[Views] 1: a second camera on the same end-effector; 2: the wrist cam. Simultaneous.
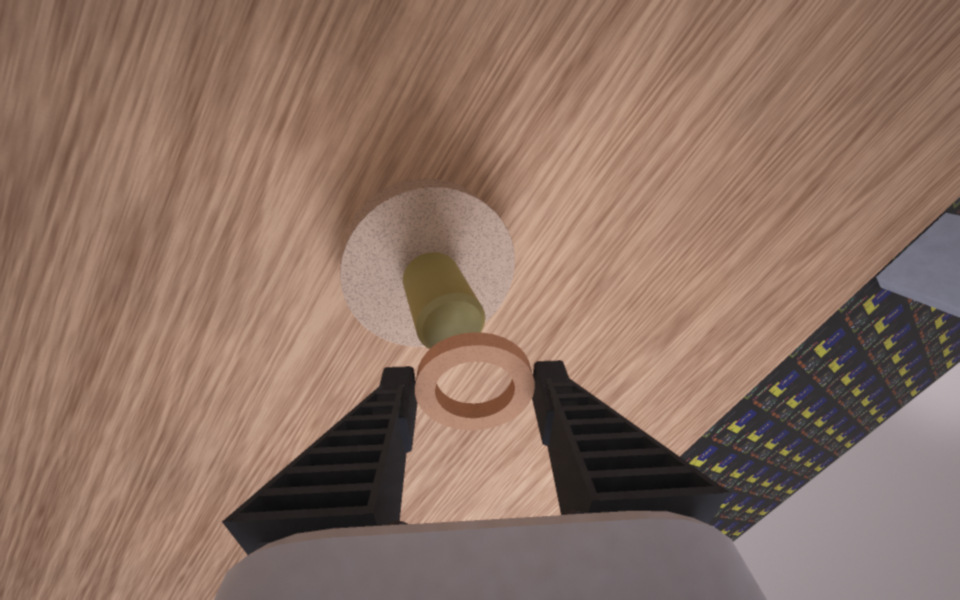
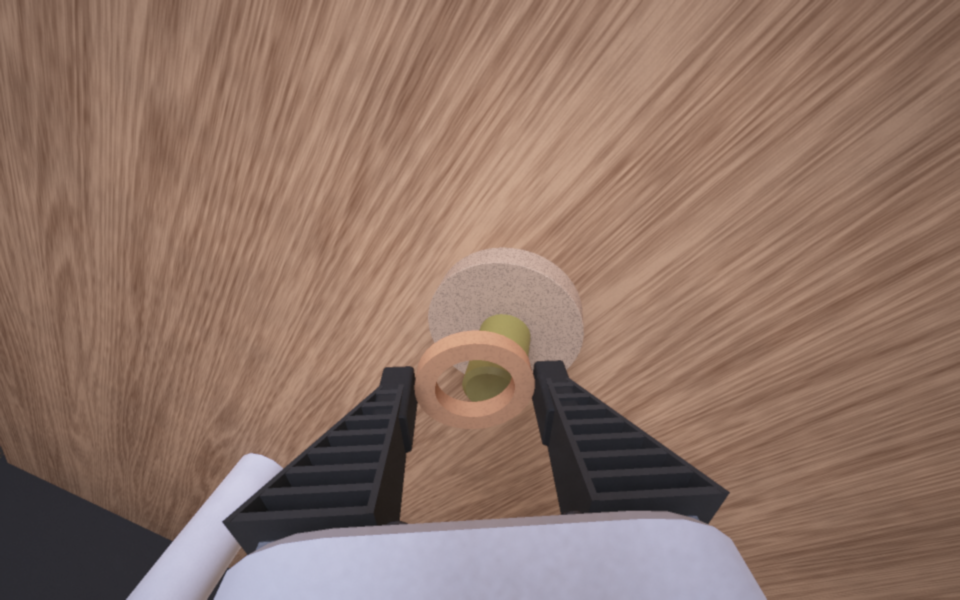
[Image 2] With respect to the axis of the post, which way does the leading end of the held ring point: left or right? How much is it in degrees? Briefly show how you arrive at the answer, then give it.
Leading end at (474, 375)
10 mm back along its center line: (475, 396)
If it were straight, that would be at (468, 396)
The difference has a component of 7.2 px right
At about 2.92 px/mm, that's 7.2 / 2.92 = 2.5 mm
Its back end leans asin(2.5 / 10) = 14° that way, so its leading end points left
Answer: 14 degrees left
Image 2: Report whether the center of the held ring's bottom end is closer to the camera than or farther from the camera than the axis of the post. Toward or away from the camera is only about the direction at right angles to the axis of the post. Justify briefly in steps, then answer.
Image 2: leading end at (474, 375), post at (491, 393)
Image 1: leading end at (474, 377), post at (452, 327)
Let g be the gap along the axis, d the offset away from image 2's camera, and s the offset to the right in image 2
s ≈ -8.1 mm
In image 2 it looks -4.5 mm out along the axis: 0.75 g + 0.66 d + 0.02 s = -4.5
In image 1 it looks 19.9 mm out along the axis: 0.61 g - 0.71 d - 0.35 s = 19.9
Solving: g = 8.8 mm, d = -16.5 mm
Answer: Closer
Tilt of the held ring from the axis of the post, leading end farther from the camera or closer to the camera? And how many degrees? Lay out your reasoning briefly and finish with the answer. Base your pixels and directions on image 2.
Leading end at (474, 375)
10 mm back along its center line: (475, 396)
If it were straight, that would be at (468, 396)
The difference has a component of 1.2 px closer to the camera
At about 1.95 px/mm, that's 1.2 / 1.95 = 0.6 mm
Its back end leans asin(0.6 / 10) = 3° that way, so its leading end points farther from the camera
Answer: 3 degrees farther
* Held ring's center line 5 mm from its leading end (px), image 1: (474, 387)
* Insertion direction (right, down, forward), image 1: [-0.31, -0.50, 0.81]
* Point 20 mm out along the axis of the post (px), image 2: (481, 434)
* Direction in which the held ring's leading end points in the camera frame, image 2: [-0.05, -0.54, 0.84]
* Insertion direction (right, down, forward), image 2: [0.20, -0.54, 0.82]
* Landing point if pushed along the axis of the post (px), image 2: (479, 359)
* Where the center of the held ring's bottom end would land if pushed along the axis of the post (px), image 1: (467, 361)
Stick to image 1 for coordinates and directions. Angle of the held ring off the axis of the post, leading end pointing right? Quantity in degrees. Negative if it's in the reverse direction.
14
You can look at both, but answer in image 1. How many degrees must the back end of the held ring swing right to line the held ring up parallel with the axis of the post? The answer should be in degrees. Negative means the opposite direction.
14
